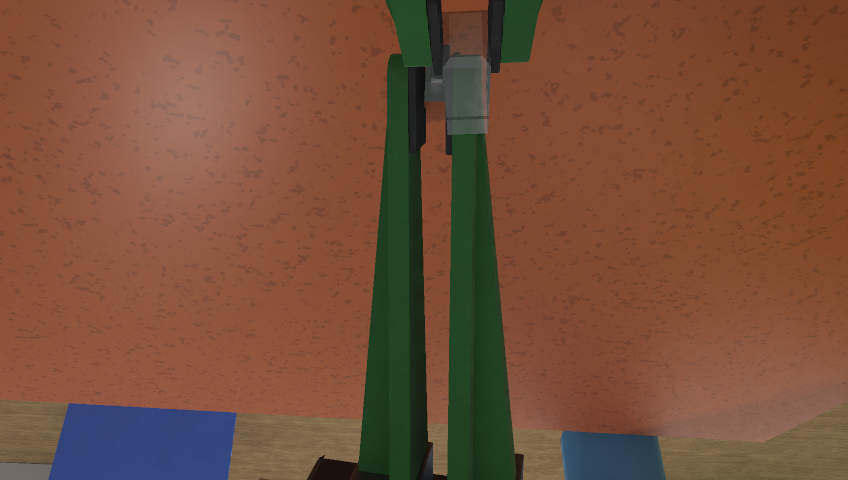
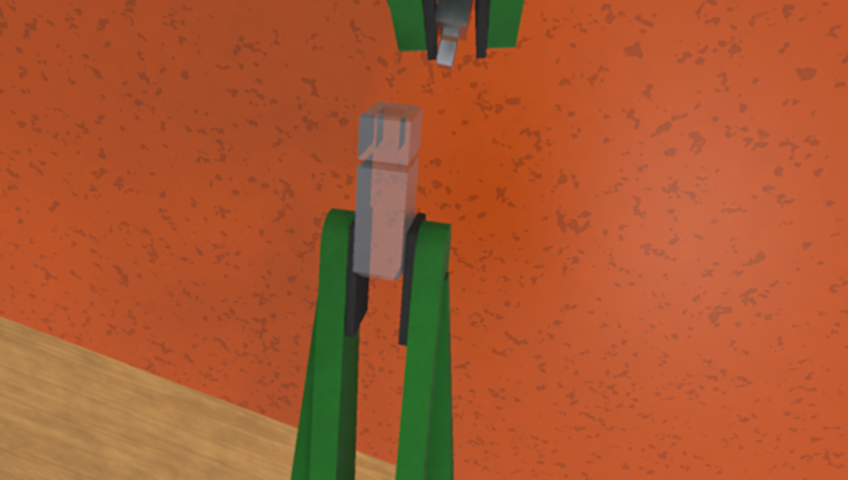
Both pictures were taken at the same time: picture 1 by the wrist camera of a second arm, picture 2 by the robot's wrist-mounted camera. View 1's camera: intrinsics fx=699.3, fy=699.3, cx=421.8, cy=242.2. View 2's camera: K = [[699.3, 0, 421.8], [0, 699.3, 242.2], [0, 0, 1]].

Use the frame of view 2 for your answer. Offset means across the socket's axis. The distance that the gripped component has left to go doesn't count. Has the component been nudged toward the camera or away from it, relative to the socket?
Away from it
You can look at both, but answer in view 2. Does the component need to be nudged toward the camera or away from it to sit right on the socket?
Toward it
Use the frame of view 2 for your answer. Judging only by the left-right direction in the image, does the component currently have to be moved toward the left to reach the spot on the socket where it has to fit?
Yes
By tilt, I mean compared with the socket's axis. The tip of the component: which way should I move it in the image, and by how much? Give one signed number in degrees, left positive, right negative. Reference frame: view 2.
-6°
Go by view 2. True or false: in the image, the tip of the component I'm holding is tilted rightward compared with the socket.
False
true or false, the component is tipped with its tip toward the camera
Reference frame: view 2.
true
